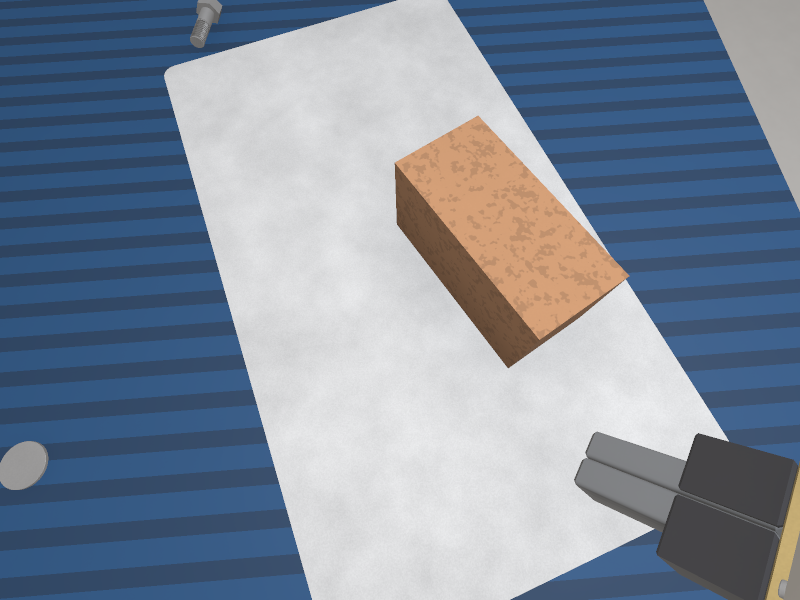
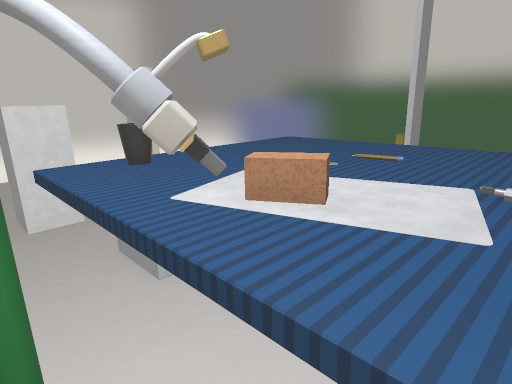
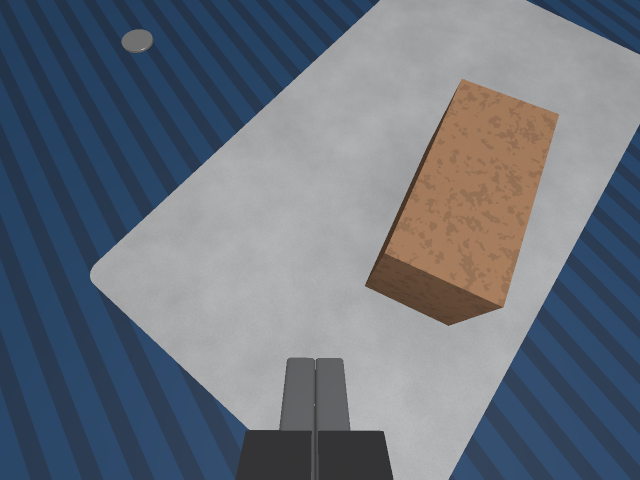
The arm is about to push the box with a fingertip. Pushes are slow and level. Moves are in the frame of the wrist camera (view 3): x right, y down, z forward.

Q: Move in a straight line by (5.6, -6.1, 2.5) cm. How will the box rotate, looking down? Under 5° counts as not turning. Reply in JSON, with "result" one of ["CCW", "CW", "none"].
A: {"result": "none"}

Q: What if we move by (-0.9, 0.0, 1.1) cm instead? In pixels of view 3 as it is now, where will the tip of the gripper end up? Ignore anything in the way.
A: (297, 366)
